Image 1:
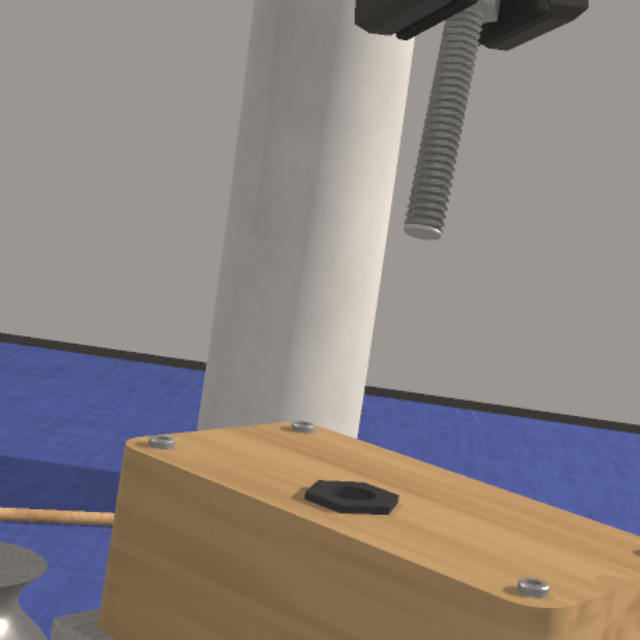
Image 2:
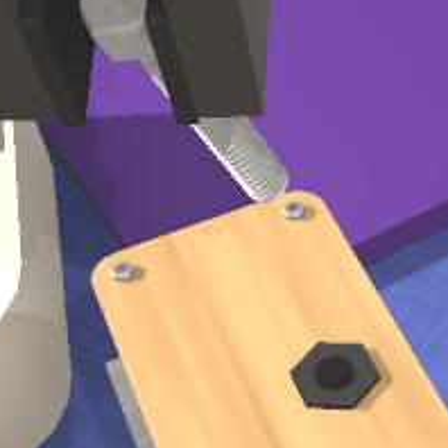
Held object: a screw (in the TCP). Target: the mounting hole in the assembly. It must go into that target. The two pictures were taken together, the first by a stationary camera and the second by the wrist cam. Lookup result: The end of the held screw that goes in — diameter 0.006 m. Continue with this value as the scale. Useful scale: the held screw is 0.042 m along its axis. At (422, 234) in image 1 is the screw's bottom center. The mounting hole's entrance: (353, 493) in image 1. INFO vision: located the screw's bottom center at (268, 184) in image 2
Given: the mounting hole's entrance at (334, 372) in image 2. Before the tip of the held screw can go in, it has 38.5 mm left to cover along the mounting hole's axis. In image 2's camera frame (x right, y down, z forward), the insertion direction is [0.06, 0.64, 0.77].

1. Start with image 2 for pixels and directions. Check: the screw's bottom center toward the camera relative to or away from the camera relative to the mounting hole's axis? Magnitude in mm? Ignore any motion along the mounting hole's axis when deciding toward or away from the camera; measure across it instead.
Away, 2.1 mm
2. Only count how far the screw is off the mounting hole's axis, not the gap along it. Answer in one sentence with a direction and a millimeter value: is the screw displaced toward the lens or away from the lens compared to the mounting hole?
It is displaced 2.1 mm away from the lens.
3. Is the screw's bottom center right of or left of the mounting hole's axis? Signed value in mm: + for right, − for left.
-3.7
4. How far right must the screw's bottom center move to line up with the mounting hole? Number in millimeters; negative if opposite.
3.7
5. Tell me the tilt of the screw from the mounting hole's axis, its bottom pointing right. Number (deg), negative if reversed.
14.8
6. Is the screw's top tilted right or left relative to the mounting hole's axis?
Left
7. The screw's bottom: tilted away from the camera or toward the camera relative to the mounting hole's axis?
Away
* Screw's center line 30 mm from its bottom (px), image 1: (458, 49)
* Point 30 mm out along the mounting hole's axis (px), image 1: (384, 288)
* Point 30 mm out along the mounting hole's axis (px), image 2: (307, 234)
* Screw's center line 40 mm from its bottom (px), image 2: (128, 4)
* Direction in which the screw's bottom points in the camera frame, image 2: [0.25, 0.35, 0.90]
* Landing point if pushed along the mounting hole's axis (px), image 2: (308, 367)
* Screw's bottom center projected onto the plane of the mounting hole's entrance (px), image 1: (382, 496)
